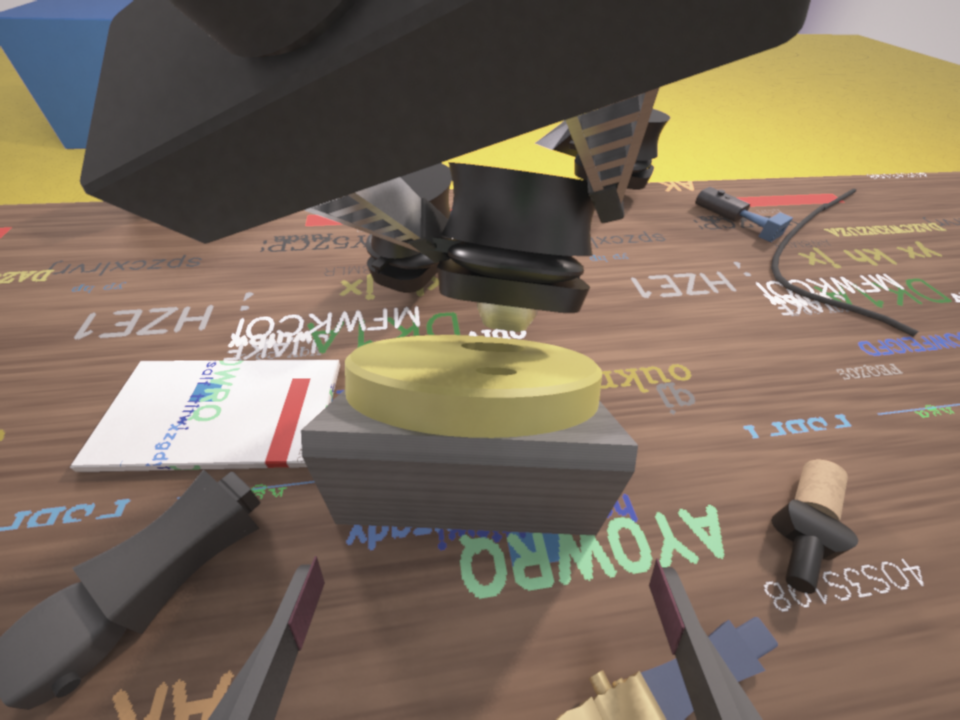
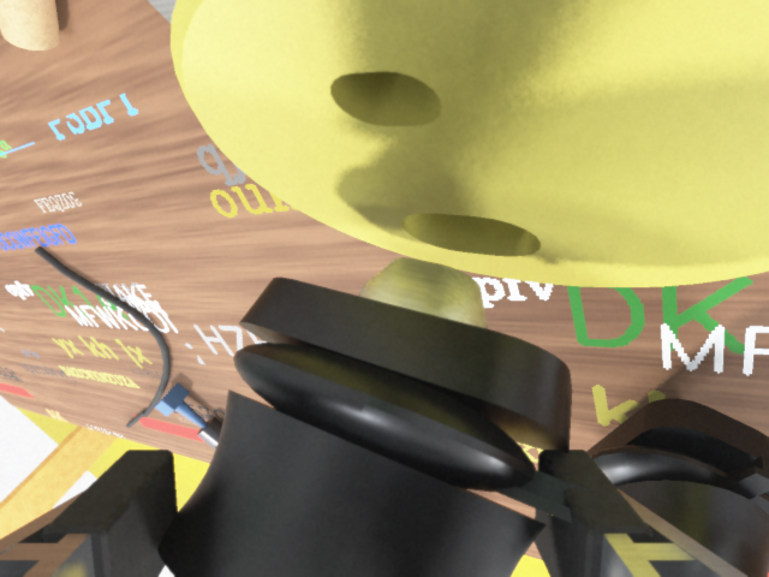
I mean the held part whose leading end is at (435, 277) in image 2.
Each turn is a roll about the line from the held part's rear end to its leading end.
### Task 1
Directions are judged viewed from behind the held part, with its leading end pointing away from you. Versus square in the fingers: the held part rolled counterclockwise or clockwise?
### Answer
counterclockwise
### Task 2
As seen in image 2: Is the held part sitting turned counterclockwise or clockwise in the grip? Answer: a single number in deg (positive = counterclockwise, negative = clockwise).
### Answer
+22
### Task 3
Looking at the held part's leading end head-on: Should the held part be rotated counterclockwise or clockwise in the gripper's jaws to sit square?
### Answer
counterclockwise
